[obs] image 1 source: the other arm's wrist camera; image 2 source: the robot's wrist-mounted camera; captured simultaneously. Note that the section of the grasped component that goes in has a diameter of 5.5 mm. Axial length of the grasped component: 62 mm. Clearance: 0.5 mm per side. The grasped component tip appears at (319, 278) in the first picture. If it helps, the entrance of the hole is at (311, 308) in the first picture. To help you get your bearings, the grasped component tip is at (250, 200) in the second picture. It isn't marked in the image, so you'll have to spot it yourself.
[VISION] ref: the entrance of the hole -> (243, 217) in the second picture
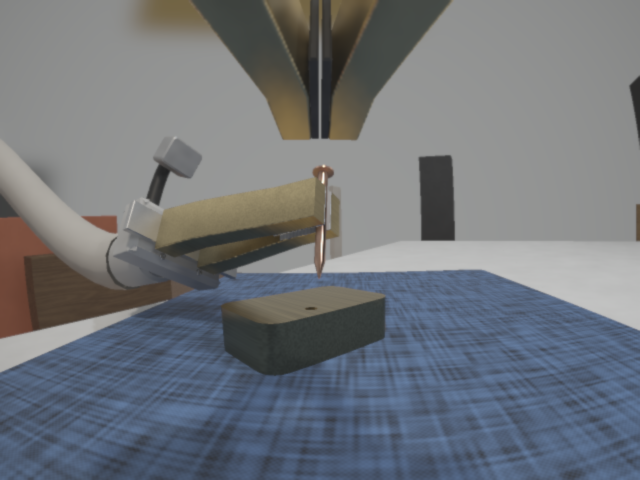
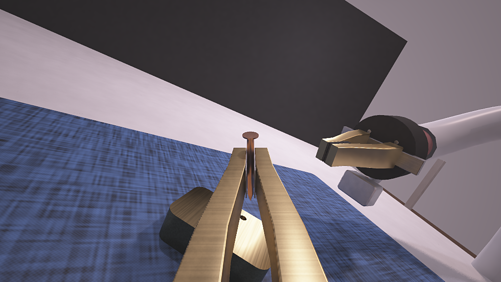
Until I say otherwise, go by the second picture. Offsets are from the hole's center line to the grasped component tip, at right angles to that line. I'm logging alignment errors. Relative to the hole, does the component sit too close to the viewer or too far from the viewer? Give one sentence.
It sits too far from the viewer.

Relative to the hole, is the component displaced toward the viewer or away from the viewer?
Away from the viewer

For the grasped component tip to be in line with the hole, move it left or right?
Right

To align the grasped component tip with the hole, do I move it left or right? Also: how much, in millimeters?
Right, 1.4 mm

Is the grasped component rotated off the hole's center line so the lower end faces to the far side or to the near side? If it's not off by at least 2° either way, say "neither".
Far side

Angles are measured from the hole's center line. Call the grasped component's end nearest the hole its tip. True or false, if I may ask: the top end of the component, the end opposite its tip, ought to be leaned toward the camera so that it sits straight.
False

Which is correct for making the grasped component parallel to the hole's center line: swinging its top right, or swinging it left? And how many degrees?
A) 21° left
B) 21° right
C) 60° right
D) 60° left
B

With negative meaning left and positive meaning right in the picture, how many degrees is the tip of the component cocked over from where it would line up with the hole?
21°
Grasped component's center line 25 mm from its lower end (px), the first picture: (320, 231)
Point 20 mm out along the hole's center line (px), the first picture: (309, 268)
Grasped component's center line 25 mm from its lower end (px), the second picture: (250, 176)
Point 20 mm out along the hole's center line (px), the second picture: (252, 199)
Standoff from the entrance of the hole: 15.5 mm
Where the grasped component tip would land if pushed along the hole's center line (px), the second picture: (243, 214)
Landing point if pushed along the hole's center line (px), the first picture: (319, 309)
